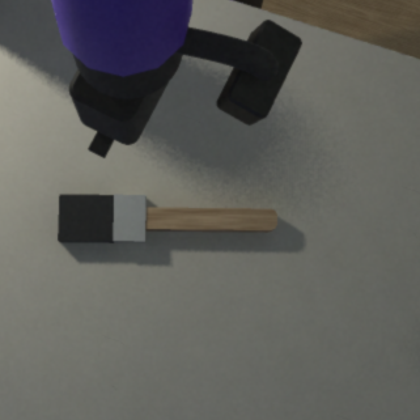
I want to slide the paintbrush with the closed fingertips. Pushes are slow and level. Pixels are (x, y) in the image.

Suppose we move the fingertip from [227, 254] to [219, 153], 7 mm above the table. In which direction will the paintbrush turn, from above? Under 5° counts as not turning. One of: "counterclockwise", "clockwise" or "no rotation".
counterclockwise

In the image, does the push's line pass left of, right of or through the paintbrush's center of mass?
Right of it

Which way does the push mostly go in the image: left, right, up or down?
up
